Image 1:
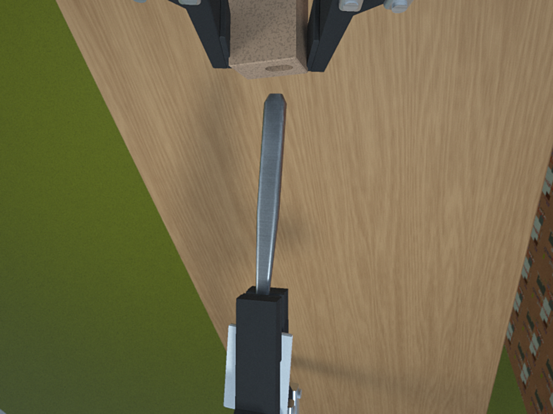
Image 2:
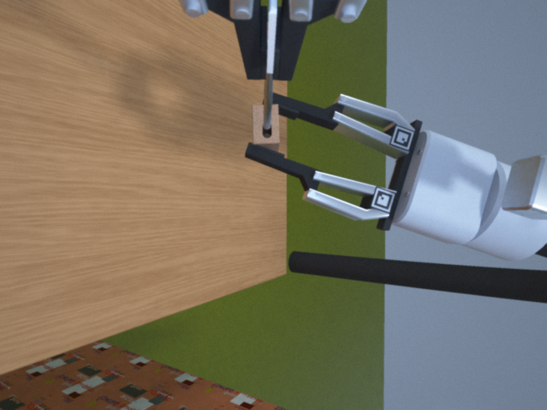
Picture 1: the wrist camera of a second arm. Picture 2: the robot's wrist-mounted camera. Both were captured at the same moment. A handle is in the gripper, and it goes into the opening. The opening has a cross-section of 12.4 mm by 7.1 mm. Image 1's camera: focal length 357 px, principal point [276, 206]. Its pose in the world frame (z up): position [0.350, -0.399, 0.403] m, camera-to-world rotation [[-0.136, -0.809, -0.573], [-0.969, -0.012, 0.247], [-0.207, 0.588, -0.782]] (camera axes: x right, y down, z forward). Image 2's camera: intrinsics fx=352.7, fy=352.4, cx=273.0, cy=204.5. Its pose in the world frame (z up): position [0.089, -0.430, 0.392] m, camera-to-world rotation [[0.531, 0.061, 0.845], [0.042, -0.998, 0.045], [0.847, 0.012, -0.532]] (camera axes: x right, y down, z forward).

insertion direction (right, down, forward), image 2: [-0.02, 0.04, 1.00]
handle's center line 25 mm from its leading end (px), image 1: [272, 151]
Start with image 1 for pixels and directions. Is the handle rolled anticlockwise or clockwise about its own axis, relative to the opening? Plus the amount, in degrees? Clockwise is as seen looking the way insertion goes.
clockwise, 3 deg
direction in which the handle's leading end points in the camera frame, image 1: [0.07, -1.00, -0.06]
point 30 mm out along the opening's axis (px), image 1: [279, 137]
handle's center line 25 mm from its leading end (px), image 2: [267, 111]
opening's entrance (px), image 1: [279, 68]
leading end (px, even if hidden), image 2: [266, 124]
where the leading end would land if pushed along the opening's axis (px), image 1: [275, 68]
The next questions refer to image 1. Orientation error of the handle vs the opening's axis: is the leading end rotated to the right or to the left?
right
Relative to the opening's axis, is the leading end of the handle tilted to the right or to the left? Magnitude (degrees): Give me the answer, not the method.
right, 4 deg
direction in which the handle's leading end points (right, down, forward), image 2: [-0.03, 0.11, 0.99]
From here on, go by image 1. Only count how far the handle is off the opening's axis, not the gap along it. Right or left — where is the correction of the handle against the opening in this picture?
Right
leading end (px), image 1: [275, 94]
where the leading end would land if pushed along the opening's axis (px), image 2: [266, 128]
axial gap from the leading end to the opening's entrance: 11 mm
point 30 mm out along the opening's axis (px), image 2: [267, 118]
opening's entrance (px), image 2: [267, 130]
